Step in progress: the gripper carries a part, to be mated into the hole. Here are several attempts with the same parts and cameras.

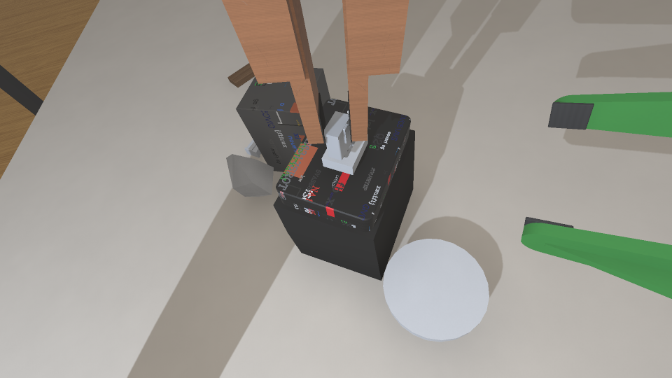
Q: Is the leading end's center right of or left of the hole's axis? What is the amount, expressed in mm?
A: 2.9 mm left

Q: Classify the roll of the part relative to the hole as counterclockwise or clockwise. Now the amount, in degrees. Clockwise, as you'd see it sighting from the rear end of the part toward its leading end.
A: 2° clockwise

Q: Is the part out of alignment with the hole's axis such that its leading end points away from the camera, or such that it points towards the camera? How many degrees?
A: 1° towards

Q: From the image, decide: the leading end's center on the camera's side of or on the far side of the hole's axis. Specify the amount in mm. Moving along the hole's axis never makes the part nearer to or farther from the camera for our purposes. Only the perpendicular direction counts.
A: 9.1 mm to the camera's side

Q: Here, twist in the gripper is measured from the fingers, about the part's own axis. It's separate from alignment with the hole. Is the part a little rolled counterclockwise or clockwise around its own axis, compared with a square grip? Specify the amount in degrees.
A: 25° clockwise
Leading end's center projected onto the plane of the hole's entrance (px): (341, 158)

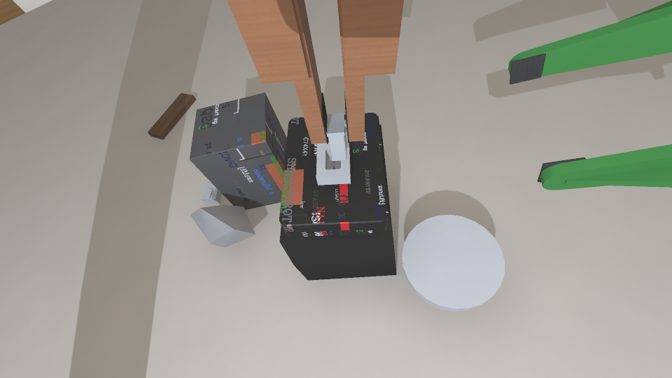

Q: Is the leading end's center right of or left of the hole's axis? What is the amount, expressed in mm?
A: 4.3 mm right

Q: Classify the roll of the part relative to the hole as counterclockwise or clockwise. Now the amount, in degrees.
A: 0°

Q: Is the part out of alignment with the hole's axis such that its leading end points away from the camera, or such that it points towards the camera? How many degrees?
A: 9° towards

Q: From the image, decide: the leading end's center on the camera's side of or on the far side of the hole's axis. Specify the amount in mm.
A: 3.5 mm to the camera's side

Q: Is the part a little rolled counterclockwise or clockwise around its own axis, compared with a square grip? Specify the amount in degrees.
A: 0°
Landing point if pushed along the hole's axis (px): (340, 162)

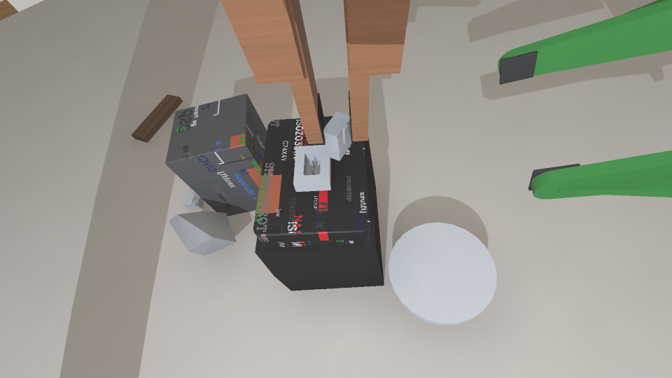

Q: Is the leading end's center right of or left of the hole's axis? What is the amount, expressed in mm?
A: 16.5 mm right

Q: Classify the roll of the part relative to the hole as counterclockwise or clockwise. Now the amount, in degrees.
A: 29° clockwise

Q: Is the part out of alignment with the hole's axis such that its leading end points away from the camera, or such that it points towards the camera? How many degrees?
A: 2° towards

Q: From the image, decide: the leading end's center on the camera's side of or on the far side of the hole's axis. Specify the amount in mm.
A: 6.0 mm to the far side

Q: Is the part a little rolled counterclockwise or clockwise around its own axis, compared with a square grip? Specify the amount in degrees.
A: 29° clockwise
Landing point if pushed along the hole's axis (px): (339, 150)

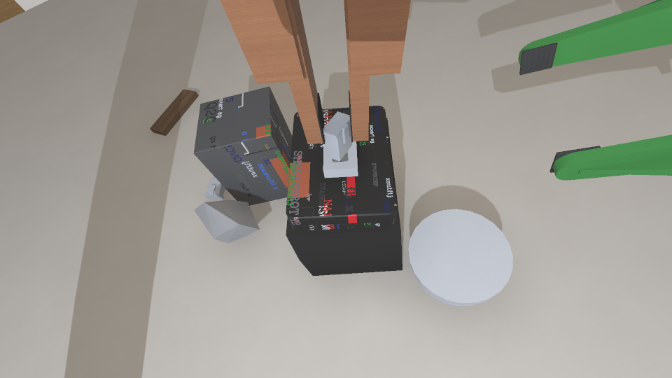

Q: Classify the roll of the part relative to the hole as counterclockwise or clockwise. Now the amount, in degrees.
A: 31° clockwise

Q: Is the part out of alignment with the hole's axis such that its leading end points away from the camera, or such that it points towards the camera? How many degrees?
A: 5° towards

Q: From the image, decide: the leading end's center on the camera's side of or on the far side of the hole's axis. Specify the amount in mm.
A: 4.4 mm to the camera's side

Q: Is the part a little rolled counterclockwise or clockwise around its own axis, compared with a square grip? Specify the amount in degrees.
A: 31° clockwise
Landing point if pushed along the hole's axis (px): (340, 156)

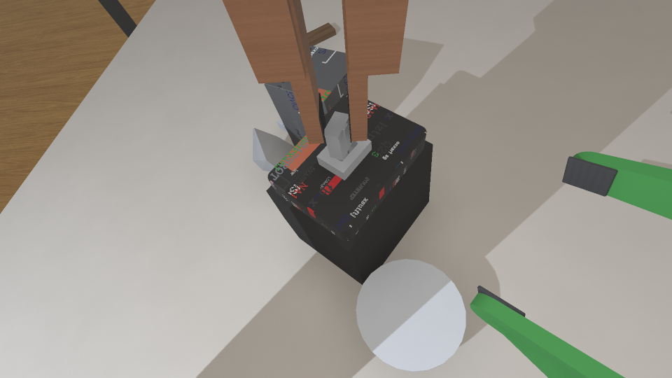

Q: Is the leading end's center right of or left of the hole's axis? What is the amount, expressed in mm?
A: 1.4 mm left

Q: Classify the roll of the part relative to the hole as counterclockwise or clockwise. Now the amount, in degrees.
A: 15° counterclockwise

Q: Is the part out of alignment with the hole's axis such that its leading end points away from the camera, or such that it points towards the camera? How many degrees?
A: 4° towards

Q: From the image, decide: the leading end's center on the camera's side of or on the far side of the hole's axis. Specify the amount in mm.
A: 1.3 mm to the camera's side

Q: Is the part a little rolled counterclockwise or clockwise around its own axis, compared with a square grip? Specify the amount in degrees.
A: 24° clockwise
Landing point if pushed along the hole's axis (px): (341, 150)
